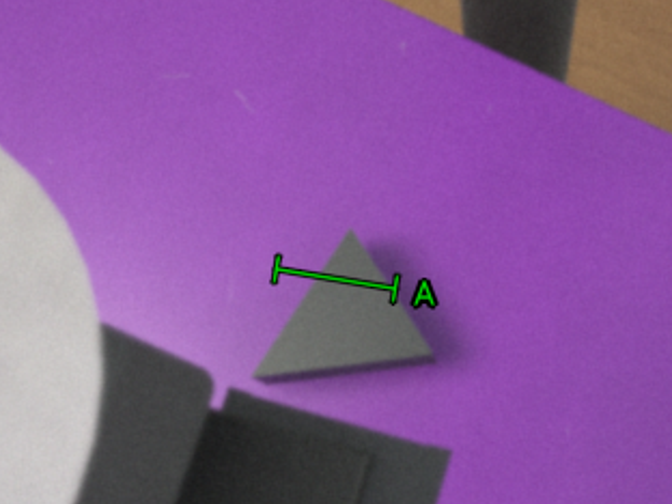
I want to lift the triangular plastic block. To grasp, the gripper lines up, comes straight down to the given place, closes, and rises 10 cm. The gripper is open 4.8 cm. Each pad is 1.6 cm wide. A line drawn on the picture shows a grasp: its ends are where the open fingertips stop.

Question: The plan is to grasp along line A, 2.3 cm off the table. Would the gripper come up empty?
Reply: Yes
